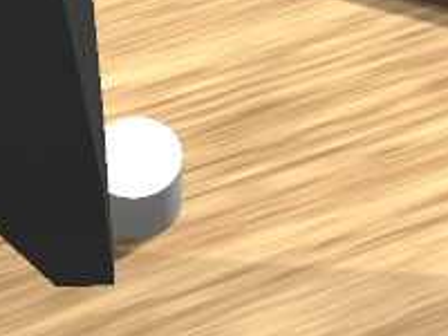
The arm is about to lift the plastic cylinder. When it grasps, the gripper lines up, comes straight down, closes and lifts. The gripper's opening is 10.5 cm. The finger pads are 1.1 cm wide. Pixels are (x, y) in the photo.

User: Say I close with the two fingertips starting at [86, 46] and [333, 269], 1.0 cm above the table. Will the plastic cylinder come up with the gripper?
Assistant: No
